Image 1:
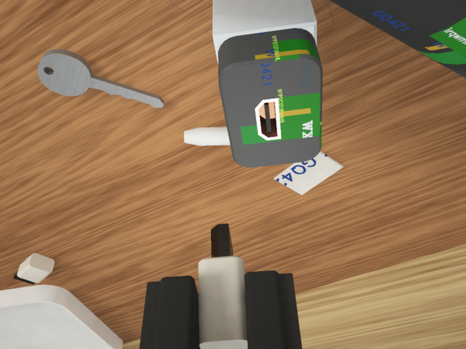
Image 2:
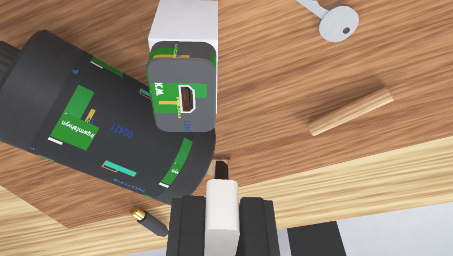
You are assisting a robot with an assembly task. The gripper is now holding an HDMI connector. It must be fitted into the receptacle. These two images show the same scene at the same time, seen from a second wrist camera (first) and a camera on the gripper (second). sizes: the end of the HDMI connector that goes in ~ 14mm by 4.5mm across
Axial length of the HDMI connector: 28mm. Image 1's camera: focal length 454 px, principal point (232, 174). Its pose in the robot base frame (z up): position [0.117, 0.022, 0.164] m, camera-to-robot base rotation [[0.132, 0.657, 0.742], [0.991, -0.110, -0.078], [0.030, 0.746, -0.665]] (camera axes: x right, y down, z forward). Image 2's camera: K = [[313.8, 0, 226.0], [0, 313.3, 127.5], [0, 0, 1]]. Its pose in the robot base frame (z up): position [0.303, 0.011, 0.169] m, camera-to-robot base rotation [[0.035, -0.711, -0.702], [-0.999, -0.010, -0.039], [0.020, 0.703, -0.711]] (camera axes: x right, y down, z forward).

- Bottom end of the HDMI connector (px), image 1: (221, 237)
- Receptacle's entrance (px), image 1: (268, 120)
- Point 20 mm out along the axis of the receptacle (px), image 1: (274, 168)
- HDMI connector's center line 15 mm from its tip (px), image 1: (224, 295)
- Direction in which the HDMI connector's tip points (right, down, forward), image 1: [-0.05, -0.80, 0.60]
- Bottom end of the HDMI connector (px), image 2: (220, 173)
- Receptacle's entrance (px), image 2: (187, 99)
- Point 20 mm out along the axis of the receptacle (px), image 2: (184, 130)
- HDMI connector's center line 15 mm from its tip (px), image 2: (220, 208)
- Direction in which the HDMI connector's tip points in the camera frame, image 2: [-0.01, -0.64, 0.77]
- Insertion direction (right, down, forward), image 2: [-0.02, -0.70, 0.71]
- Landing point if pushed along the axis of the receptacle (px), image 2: (220, 100)
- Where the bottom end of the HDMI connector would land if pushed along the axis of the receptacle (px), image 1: (220, 125)
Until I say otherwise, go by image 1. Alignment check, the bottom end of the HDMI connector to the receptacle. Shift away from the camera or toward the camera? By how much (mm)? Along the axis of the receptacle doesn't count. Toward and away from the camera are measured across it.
0.5 mm toward
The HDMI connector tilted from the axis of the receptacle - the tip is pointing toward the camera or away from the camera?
Toward
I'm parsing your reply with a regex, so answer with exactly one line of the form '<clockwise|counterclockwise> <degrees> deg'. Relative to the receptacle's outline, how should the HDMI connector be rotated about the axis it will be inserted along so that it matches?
counterclockwise 3 deg
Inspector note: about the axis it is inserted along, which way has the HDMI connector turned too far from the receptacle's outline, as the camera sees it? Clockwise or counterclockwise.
clockwise
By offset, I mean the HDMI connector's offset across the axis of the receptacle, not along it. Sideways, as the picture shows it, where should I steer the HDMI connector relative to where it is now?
Further right
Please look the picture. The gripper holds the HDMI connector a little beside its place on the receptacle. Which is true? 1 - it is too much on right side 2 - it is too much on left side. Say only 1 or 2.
2
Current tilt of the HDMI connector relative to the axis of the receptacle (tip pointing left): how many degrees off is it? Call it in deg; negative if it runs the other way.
1
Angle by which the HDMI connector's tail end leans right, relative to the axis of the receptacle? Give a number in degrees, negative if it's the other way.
1
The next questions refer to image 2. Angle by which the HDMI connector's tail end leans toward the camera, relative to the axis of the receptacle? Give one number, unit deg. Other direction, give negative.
5
